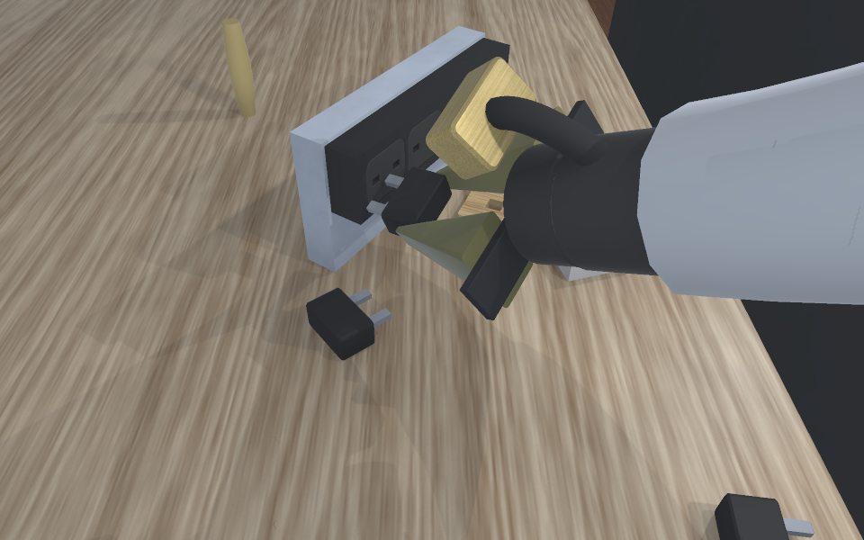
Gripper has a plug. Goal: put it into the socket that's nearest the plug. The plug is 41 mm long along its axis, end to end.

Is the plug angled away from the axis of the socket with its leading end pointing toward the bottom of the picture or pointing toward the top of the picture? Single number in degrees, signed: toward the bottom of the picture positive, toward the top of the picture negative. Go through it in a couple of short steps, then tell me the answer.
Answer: Leading end at (378, 192)
30 mm back along its center line: (418, 204)
If it were straight, that would be at (418, 208)
The difference has a component of 3.8 px toward the top of the picture
At about 1.66 px/mm, that's 3.8 / 1.66 = 2.3 mm
Its back end leans asin(2.3 / 30) = 4° that way, so its leading end points toward the bottom of the picture
Answer: +4

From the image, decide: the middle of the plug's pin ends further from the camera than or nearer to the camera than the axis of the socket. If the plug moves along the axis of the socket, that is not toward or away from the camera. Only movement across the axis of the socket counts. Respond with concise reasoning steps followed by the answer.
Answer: Leading end at (378, 192), socket at (386, 172)
Gap along the axis ≈ 2.7 mm
Pushed straight in, it lands at (375, 191)
Its miss has a component of 4.0 px nearer to the camera
Scale that way ≈ 0.8 px/mm
Offset = 4.0 / 0.8 = 5.0 mm
Answer: Nearer

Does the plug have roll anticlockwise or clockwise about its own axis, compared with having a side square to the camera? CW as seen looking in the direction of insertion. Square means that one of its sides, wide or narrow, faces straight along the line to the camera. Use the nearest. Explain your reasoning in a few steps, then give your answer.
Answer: Across its leading end, its midline runs from (366, 209) to (389, 175)
Square to the camera, that would run from (372, 214) to (384, 170)
So it's rolled about 30° clockwise
Answer: Clockwise

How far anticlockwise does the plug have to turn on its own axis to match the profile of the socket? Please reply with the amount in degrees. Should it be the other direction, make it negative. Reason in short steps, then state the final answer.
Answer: Across its leading end, its midline runs from (366, 209) to (389, 175)
Matched to the socket, that would run from (364, 203) to (391, 181)
So it's rolled about 21° anticlockwise
Answer: -21

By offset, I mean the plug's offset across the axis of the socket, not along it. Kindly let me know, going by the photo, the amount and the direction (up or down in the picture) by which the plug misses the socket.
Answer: Down, 13.6 mm

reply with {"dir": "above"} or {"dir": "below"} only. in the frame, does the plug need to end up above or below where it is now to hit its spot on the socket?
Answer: {"dir": "above"}

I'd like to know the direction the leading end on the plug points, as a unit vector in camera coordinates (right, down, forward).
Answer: [-0.85, -0.30, 0.43]

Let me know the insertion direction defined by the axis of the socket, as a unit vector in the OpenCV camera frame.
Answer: [-0.85, -0.38, 0.37]

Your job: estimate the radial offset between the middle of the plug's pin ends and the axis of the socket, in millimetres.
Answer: 14.5 mm
